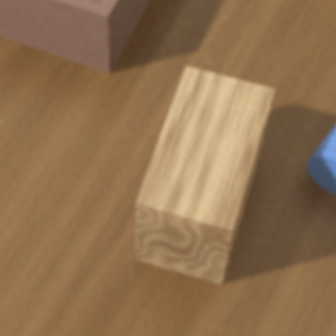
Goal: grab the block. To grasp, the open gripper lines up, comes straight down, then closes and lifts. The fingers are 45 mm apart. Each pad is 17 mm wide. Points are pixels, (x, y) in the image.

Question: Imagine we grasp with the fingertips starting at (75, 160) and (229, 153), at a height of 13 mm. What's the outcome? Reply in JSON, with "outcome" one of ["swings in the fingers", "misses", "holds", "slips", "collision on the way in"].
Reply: {"outcome": "collision on the way in"}
